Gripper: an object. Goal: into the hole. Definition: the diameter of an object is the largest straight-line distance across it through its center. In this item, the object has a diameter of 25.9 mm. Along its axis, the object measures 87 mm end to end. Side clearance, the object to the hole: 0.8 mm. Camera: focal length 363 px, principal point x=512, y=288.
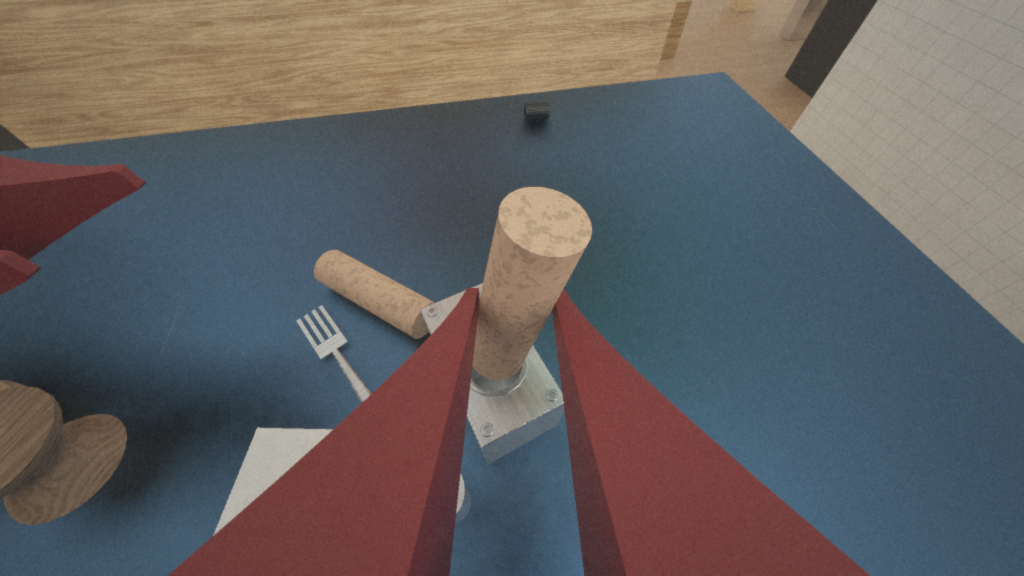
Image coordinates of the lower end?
x=496, y=352

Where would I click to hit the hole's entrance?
x=494, y=362

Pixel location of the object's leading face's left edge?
x=468, y=354

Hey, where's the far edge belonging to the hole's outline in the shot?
x=491, y=338

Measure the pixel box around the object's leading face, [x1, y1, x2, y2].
[468, 328, 523, 379]

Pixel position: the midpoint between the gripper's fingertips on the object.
x=515, y=294

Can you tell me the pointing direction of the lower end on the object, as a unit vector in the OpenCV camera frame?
[-0.19, 0.56, 0.81]

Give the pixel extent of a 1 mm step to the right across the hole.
2.0

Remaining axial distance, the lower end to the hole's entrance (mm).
15 mm

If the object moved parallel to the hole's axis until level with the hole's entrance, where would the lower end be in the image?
x=497, y=365

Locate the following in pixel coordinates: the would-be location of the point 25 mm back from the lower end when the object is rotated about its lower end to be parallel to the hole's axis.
x=493, y=326

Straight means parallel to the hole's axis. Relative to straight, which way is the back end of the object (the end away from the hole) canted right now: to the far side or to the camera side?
Camera side

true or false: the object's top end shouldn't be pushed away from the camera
false

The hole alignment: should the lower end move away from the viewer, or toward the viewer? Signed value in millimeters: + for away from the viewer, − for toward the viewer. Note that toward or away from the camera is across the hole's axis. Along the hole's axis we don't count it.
2

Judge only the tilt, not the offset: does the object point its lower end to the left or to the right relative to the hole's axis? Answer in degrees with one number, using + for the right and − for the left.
-11.3

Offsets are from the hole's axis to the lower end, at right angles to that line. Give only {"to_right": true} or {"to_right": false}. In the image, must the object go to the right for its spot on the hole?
{"to_right": false}

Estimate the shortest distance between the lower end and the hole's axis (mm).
2 mm
